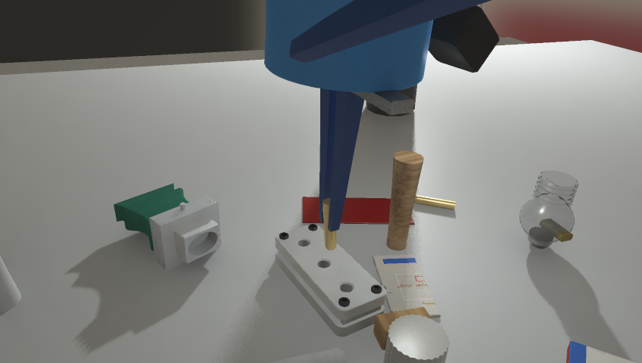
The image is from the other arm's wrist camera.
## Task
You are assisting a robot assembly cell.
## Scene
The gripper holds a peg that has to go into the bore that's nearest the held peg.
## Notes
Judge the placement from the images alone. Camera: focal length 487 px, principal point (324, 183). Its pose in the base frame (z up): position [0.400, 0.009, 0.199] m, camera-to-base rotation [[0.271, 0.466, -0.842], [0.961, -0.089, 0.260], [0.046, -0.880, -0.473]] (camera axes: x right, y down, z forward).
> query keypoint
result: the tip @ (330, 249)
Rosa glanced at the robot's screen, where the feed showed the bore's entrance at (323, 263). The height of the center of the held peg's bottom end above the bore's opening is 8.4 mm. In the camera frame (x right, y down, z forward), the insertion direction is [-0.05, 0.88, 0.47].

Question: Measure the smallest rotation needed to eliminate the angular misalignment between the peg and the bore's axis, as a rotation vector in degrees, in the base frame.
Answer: [-5, 0, 0]

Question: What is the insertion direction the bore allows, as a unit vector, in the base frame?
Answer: [0.00, 0.00, -1.00]

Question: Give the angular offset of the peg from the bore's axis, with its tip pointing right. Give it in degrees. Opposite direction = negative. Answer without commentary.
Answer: 5

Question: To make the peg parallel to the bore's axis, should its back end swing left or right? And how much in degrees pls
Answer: right, 5 degrees
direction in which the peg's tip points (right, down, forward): [0.04, 0.87, 0.49]

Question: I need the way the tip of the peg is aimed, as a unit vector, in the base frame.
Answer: [0.00, 0.09, -1.00]
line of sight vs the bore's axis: 53 degrees

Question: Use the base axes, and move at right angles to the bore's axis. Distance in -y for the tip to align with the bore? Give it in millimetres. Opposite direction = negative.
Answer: 4.7
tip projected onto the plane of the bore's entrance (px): (330, 260)

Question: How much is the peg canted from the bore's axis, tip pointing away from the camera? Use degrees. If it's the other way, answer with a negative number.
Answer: 2
